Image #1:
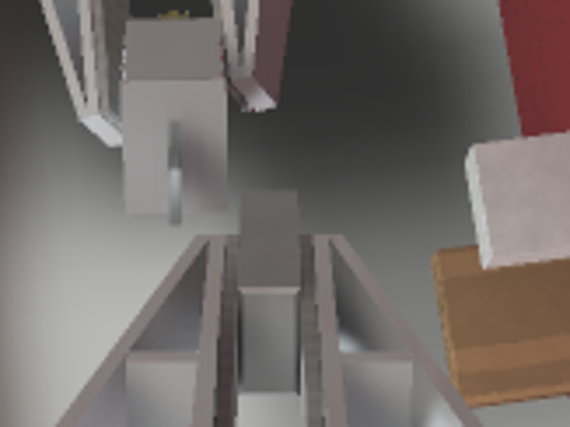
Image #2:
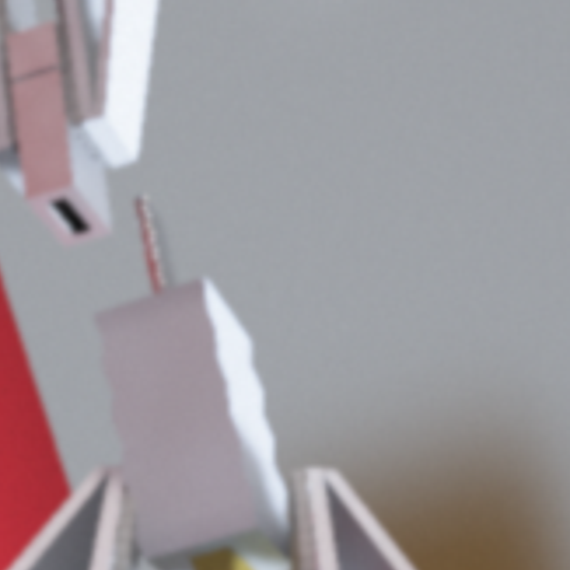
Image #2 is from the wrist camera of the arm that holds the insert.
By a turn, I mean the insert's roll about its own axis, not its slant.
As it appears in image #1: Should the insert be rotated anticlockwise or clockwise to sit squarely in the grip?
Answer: anticlockwise
